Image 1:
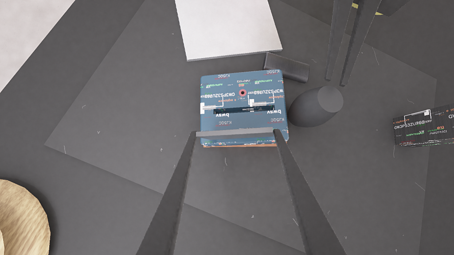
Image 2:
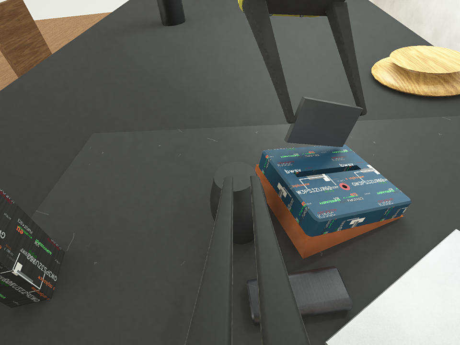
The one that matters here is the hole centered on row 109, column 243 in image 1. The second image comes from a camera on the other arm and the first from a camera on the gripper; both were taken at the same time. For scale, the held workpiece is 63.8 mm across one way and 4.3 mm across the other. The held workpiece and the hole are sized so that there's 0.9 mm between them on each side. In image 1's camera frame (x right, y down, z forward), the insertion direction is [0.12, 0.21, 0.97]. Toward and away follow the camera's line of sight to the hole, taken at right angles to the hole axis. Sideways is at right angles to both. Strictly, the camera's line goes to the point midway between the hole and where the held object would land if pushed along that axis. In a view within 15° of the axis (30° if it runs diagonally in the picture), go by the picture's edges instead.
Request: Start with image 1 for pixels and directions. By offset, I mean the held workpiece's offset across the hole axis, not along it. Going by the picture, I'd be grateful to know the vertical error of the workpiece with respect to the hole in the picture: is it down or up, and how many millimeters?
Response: Down, 30 mm

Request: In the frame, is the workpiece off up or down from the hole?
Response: down

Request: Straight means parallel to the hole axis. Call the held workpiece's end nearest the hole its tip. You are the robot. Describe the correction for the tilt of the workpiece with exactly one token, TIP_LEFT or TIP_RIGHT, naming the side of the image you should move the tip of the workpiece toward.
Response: TIP_LEFT

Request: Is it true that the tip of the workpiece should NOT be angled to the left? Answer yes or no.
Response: no

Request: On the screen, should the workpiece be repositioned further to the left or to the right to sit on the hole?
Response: It should be repositioned further to the right.

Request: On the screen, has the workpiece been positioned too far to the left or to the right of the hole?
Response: It has been positioned too far to the left.

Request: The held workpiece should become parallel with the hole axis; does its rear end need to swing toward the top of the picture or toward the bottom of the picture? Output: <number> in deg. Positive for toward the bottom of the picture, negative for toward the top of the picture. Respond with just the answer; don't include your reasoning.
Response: -3.8

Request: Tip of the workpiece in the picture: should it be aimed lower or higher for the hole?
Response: lower
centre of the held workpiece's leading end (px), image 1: (240, 136)
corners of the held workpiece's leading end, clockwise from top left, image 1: (210, 135), (273, 132), (273, 136), (210, 139)
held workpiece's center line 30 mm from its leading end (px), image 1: (234, 133)
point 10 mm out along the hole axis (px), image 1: (243, 106)
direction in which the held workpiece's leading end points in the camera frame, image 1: [0.25, 0.13, 0.96]
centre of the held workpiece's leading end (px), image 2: (314, 143)
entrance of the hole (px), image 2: (328, 170)
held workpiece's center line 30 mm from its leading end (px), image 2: (330, 111)
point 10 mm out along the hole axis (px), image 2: (333, 160)
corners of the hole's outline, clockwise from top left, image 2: (293, 172), (356, 165), (361, 169), (297, 177)
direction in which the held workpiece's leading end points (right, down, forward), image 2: [-0.26, 0.82, 0.50]
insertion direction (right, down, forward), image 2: [-0.16, 0.78, 0.60]
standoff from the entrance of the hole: 6 mm
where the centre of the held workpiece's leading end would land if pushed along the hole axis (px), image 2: (312, 149)
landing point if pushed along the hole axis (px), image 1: (240, 137)

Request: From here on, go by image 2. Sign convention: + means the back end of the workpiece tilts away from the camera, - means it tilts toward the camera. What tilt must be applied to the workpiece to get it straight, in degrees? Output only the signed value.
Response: -8.2

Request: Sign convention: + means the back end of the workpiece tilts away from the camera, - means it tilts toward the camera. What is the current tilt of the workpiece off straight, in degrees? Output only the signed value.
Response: +8.2

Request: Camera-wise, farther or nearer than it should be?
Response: Farther
